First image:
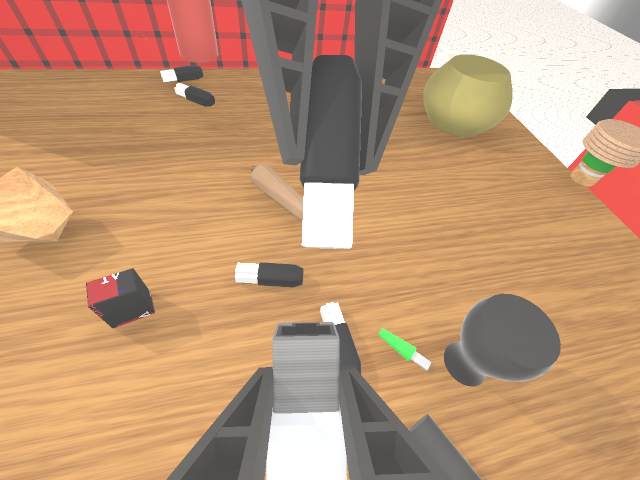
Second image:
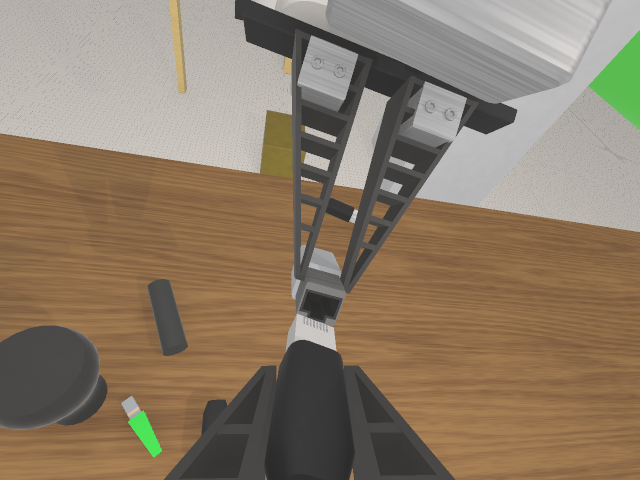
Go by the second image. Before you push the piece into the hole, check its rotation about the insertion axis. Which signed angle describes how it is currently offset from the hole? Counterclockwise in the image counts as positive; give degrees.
-6°
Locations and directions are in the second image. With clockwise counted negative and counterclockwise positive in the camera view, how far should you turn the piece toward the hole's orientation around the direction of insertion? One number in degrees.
+6°
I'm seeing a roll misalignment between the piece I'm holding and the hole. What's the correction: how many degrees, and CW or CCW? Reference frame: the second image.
6° CCW
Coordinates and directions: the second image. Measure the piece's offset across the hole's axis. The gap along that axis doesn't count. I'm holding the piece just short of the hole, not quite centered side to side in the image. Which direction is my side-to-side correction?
Rightward.
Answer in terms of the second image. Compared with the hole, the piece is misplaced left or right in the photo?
Left
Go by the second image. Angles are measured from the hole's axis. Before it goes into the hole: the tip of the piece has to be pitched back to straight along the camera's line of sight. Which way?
Away from the lens
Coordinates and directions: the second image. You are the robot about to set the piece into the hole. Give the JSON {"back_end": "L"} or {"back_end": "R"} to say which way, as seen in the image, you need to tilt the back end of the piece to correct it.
{"back_end": "R"}
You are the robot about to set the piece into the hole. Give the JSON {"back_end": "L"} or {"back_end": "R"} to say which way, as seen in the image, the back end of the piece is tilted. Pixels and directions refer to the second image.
{"back_end": "L"}
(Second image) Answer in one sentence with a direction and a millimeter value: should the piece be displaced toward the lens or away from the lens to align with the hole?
It should be displaced 2.8 mm away from the lens.
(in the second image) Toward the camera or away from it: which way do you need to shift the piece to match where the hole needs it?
Away
